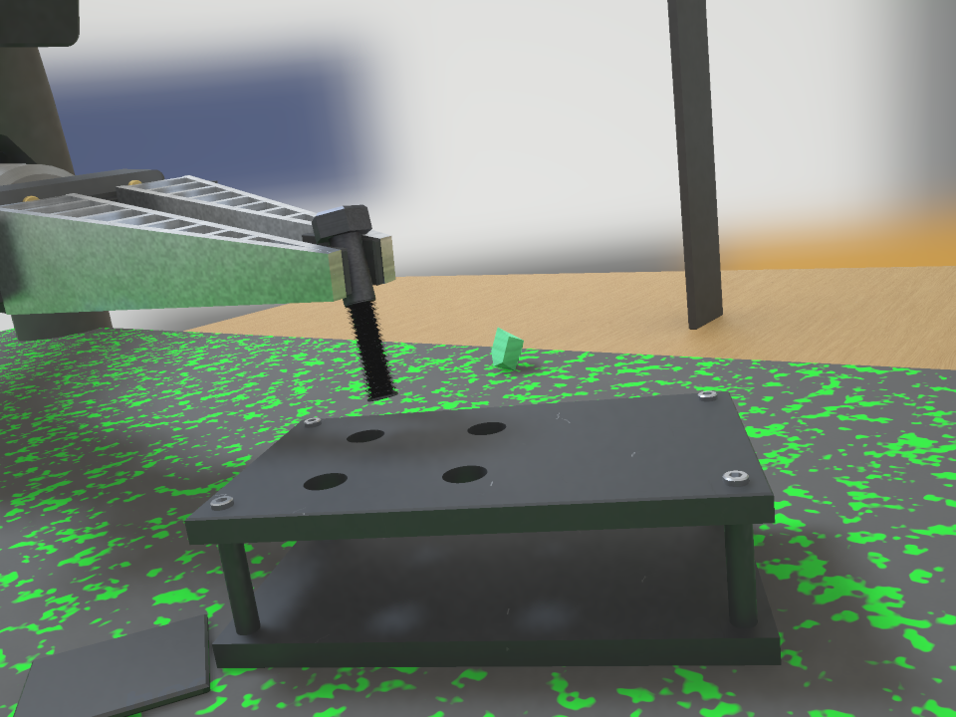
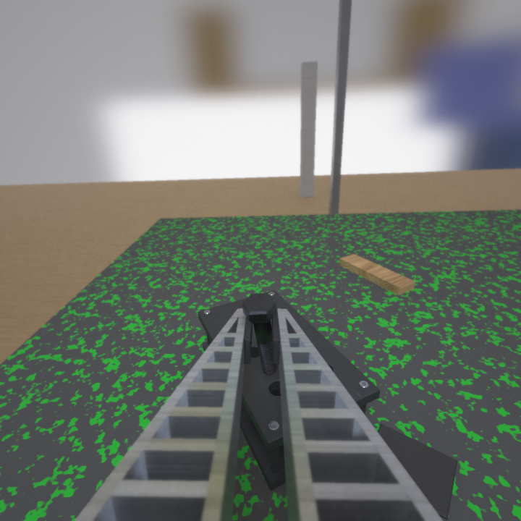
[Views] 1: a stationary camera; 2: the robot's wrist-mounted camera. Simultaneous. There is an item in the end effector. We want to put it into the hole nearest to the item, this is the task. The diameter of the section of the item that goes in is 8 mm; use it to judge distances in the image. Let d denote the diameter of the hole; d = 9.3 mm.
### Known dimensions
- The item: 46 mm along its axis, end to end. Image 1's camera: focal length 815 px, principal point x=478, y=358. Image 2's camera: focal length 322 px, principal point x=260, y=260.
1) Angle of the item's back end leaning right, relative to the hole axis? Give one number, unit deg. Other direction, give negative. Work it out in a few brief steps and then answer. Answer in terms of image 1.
Tip at x=383, y=398
30 mm back along its center line: x=353, y=275
If it were straight, that would be at x=363, y=274
The difference has a component of 9.8 px left
At about 4.29 px/mm, that's 9.8 / 4.29 = 2.3 mm
Its back end leans asin(2.3 / 30) = 4° that way, so its tip points right
Answer: -4
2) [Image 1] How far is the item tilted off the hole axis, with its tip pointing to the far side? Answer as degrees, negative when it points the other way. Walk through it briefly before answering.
If it were straight, the item would be seen about 75° from end-on
It's seen about 86° from end-on
Its back end leans 86 - 75 = 11° to the far side, so its tip points to the near side
Answer: -11
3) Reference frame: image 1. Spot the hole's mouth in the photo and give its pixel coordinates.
x=365, y=436
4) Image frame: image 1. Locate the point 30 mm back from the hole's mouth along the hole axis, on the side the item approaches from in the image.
x=345, y=315
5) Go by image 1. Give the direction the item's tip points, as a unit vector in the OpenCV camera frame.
[0.23, 0.97, 0.05]
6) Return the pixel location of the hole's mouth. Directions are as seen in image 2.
x=277, y=388
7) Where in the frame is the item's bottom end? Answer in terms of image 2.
x=270, y=368
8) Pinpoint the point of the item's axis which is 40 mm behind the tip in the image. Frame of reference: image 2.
x=260, y=311
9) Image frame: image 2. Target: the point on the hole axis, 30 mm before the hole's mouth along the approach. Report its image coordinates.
x=276, y=340
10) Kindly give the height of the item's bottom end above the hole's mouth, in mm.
8.9 mm
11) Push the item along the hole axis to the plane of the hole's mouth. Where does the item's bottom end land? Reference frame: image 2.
x=270, y=382
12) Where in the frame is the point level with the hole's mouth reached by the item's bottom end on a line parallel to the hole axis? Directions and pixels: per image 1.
x=388, y=432
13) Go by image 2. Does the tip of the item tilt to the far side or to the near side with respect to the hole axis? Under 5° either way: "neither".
far side
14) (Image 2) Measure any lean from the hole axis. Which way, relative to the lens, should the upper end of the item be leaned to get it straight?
Away from the lens
